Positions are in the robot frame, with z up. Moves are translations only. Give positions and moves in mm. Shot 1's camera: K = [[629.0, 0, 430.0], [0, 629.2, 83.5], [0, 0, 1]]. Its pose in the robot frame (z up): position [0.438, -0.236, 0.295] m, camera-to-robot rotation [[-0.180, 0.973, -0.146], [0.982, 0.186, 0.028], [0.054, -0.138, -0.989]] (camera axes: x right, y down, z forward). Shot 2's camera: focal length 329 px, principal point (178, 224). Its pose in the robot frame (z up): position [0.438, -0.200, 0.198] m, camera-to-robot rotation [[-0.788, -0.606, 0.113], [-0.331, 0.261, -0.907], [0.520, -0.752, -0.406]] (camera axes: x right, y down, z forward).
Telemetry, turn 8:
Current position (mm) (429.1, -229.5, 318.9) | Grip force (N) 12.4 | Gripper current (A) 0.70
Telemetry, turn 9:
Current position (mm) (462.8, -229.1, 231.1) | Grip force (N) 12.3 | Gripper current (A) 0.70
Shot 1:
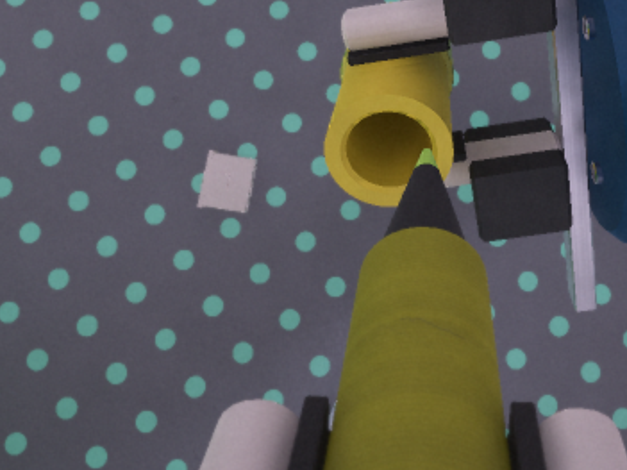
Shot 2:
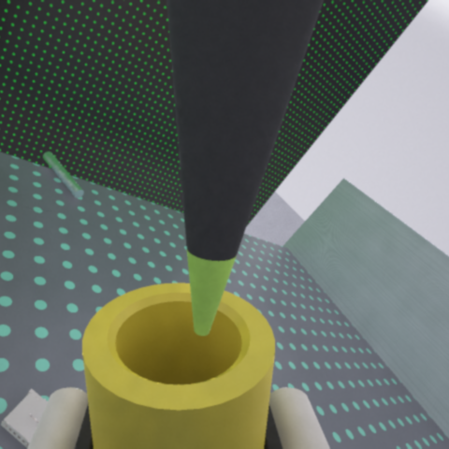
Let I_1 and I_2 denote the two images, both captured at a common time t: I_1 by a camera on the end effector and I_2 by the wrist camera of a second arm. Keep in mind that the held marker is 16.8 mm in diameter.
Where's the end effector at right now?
(462.8, -229.1, 231.1)
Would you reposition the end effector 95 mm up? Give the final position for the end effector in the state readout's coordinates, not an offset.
(462.8, -229.1, 326.1)
